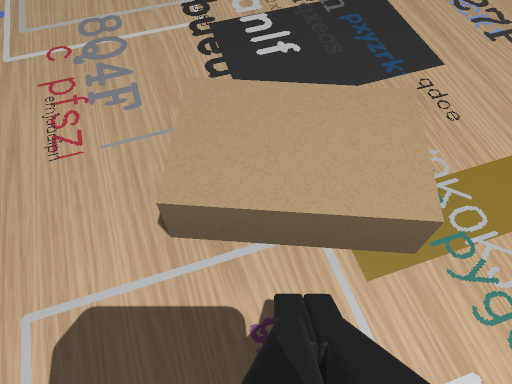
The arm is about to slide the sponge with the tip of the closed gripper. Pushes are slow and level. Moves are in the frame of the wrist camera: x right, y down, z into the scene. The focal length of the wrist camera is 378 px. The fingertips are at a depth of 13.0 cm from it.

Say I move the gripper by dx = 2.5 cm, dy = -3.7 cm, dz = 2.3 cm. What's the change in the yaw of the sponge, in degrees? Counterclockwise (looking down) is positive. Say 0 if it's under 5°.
17

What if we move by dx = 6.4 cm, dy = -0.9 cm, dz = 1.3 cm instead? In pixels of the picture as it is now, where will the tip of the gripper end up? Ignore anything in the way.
(467, 279)

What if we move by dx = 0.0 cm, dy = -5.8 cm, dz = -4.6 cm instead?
(327, 121)
